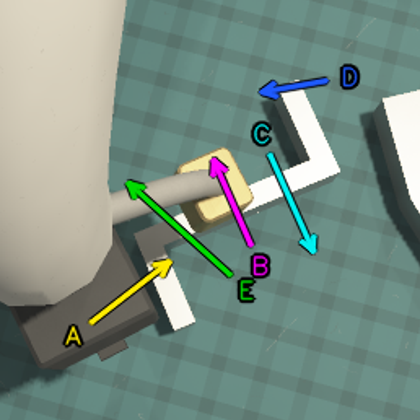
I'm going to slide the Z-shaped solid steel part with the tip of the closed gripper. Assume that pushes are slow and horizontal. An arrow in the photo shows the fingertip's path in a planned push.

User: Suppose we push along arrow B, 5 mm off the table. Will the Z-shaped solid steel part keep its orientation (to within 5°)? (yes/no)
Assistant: yes
